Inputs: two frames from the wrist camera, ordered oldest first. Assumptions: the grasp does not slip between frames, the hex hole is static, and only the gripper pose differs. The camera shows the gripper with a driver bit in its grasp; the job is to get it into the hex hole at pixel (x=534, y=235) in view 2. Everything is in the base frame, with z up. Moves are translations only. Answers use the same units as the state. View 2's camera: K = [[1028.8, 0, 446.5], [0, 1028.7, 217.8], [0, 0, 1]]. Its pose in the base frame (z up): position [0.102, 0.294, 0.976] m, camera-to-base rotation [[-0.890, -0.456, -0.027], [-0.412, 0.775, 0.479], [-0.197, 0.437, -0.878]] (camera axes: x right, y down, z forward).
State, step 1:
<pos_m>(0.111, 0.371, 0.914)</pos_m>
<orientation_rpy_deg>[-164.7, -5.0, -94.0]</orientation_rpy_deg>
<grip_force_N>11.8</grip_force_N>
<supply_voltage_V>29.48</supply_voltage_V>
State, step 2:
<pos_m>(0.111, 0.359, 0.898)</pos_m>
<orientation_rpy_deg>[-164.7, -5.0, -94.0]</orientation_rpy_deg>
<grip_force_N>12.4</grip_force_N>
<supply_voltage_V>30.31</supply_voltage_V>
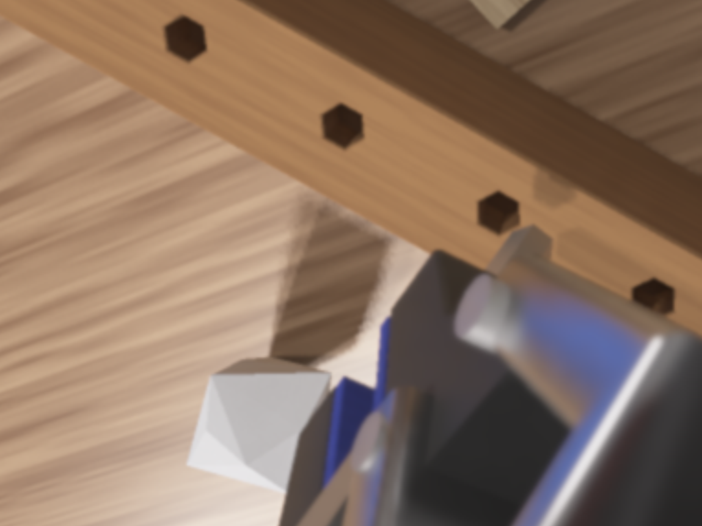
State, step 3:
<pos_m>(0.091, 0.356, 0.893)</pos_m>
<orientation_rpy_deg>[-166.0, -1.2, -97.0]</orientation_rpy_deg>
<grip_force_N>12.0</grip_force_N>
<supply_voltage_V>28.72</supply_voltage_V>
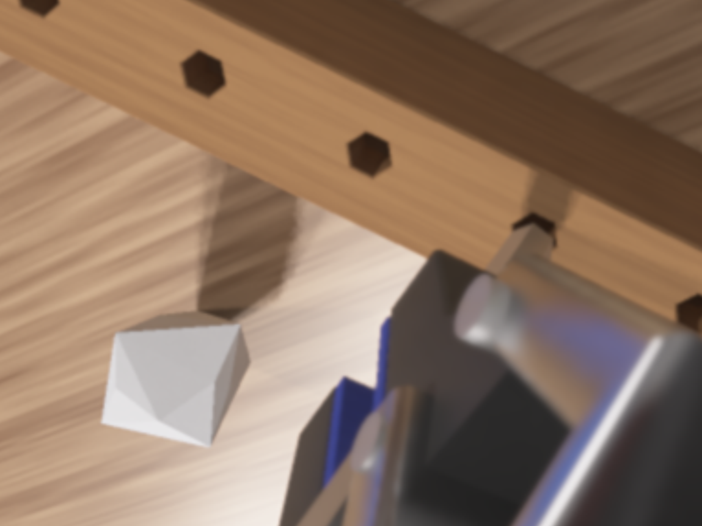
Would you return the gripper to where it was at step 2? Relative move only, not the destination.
(0.020, 0.003, 0.005)
